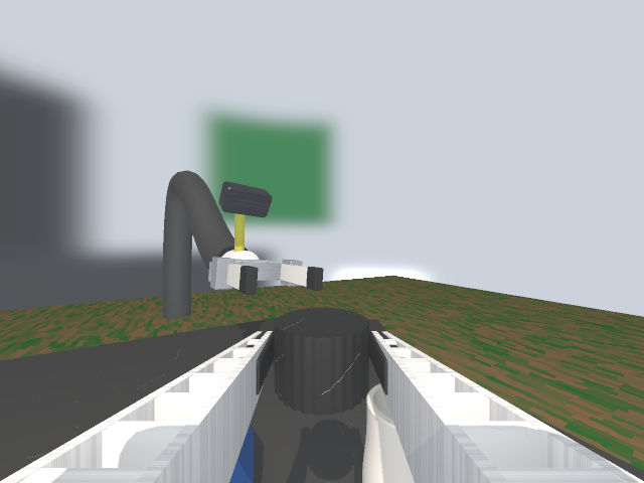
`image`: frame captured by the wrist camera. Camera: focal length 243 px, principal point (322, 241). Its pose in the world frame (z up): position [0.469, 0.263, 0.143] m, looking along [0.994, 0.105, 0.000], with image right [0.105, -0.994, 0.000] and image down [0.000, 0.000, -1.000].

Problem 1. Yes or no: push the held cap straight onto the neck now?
No. Move the held cap 30.7 mm right and 7.1 mm to the far side. Then push it straight on.

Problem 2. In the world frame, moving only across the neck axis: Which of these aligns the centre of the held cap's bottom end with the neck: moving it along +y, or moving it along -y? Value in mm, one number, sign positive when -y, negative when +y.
+31.0

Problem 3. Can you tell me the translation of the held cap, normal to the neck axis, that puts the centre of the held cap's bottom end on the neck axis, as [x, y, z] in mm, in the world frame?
[5.1, -31.0, 0.0]

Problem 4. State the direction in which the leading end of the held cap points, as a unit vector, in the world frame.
[0.00, 0.00, -1.00]

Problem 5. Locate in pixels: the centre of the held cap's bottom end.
(321, 382)

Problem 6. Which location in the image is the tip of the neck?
(404, 402)

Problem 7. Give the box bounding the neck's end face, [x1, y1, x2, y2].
[368, 381, 445, 430]

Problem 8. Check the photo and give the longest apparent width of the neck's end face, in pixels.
79 px

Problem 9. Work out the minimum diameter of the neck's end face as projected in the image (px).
45 px

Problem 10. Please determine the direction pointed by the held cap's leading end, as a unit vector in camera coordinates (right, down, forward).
[0.00, 1.00, 0.00]

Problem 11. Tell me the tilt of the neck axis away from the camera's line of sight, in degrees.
58°

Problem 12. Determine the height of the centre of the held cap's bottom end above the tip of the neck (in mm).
8.6 mm

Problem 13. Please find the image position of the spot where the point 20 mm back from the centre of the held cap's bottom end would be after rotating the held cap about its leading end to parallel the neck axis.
(321, 328)

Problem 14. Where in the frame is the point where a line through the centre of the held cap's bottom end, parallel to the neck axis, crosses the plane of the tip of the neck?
(321, 405)

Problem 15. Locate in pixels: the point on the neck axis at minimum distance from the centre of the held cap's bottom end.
(404, 379)

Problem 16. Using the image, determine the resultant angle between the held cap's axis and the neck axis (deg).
0°
